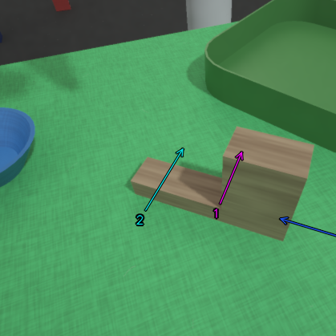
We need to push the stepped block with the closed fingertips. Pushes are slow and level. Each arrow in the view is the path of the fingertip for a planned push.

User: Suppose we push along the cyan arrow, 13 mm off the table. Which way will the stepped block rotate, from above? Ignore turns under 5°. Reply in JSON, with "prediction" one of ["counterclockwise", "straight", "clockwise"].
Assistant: {"prediction": "clockwise"}
